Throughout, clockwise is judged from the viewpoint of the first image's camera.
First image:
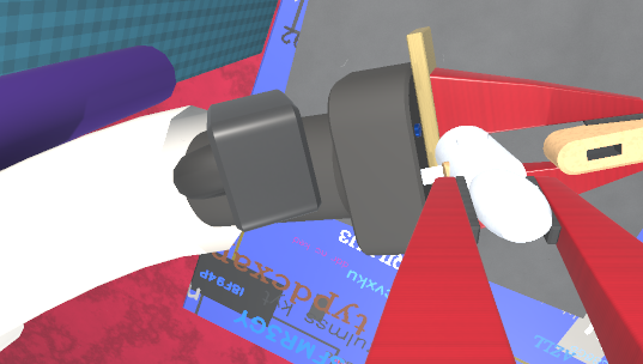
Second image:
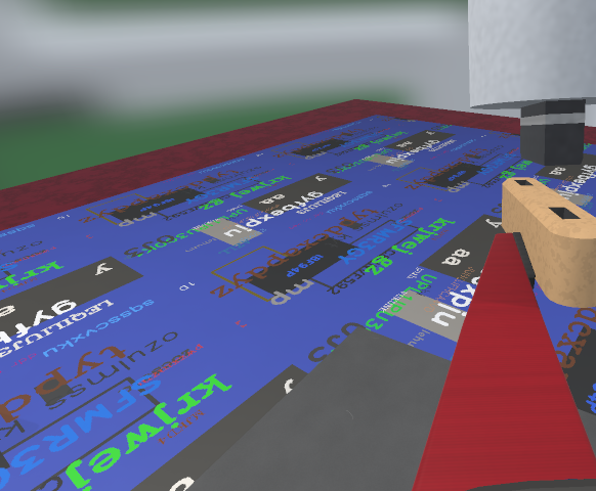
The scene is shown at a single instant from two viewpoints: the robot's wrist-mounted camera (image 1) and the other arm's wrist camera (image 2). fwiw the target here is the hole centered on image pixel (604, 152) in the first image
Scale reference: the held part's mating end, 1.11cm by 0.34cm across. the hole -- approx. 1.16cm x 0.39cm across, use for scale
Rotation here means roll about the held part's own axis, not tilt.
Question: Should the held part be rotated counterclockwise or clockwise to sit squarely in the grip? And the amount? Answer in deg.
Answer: Clockwise, 11°
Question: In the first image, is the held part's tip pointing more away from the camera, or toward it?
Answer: Away
